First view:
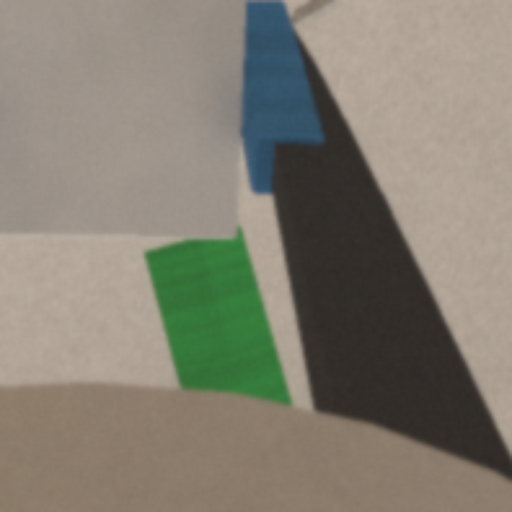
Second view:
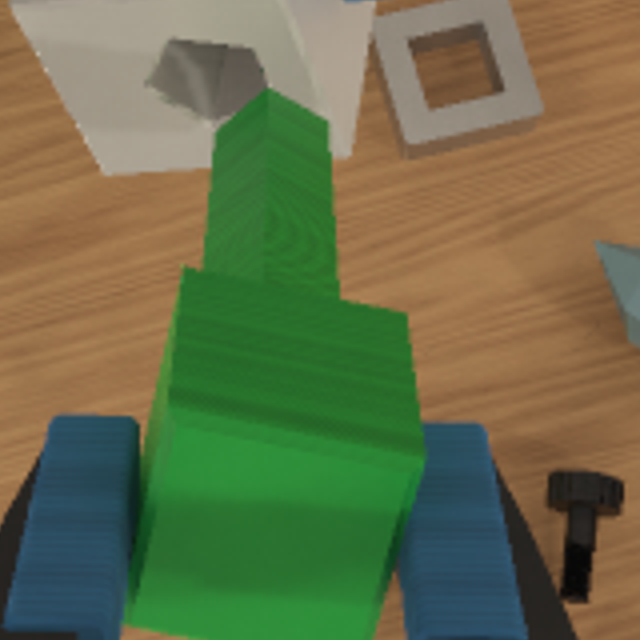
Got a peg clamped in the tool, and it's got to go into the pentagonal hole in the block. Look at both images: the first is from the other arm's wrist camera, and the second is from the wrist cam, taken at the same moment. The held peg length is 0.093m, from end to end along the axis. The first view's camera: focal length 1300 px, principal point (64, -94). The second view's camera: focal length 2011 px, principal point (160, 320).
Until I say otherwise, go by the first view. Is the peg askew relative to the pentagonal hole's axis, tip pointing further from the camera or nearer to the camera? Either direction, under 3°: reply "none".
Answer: Further
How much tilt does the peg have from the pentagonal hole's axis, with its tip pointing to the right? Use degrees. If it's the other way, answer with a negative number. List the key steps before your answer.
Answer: Tip at (189, 238)
10 mm back along its center line: (211, 314)
If it were straight, that would be at (187, 305)
The difference has a component of 22.1 px to the right
At about 7.53 px/mm, that's 22.1 / 7.53 = 2.9 mm
Its back end leans asin(2.9 / 10) = 17° that way, so its tip points to the left
Final answer: -17
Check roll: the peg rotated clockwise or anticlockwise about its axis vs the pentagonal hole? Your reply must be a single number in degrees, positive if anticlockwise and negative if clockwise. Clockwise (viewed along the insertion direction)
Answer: -27
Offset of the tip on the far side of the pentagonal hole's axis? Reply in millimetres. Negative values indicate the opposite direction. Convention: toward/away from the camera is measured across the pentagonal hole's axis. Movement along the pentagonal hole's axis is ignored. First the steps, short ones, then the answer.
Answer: The first view: tip at (189, 238), pentagonal hole at (122, 179)
The second view: tip at (273, 143), pentagonal hole at (210, 82)
Let g be the gap along the axis, d the offset away from the first view's camera, and s the offset to the right in the first view
s ≈ 9.0 mm
In the first view it looks 7.5 mm out along the axis: 0.9 g - 0.44 d + 0.01 s = 7.5
In the second view it looks 5.5 mm out along the axis: 0.77 g + 0.55 d - 0.31 s = 5.5
Solving: g = 9.3 mm, d = 2.1 mm
Final answer: 2.1
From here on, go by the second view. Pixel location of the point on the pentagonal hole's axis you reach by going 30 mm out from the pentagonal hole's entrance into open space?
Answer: (167, 282)
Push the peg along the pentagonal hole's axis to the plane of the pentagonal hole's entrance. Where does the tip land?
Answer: (284, 84)
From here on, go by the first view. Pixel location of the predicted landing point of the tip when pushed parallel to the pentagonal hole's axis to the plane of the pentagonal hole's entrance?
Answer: (191, 175)
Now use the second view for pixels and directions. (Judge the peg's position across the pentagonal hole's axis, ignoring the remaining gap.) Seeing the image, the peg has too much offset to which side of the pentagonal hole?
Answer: The right
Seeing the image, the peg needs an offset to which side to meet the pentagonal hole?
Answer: The left
